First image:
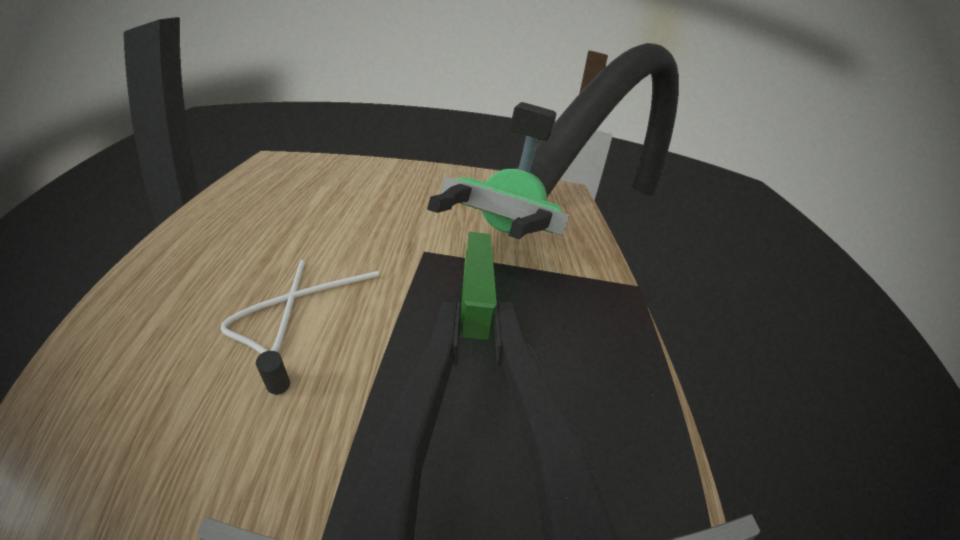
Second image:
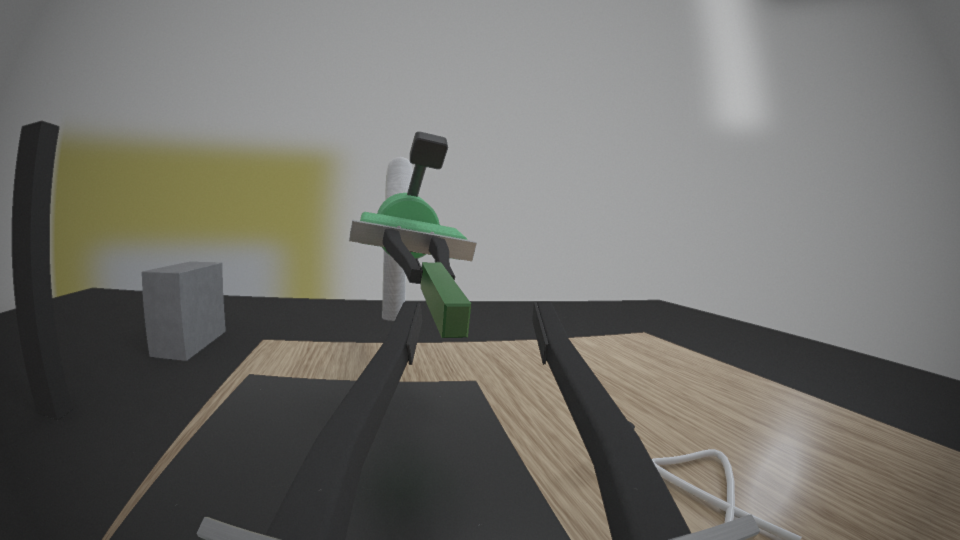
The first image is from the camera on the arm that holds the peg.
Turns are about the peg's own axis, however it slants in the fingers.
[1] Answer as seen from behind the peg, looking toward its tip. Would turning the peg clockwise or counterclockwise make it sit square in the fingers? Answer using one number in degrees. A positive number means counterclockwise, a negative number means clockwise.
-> 7

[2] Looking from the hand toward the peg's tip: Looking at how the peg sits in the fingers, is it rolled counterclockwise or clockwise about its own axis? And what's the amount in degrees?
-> clockwise, 7 degrees

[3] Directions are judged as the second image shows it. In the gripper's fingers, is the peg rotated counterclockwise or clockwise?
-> counterclockwise

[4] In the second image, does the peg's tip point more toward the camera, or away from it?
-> toward

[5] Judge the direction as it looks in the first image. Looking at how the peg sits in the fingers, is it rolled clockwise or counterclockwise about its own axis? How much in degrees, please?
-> clockwise, 7 degrees
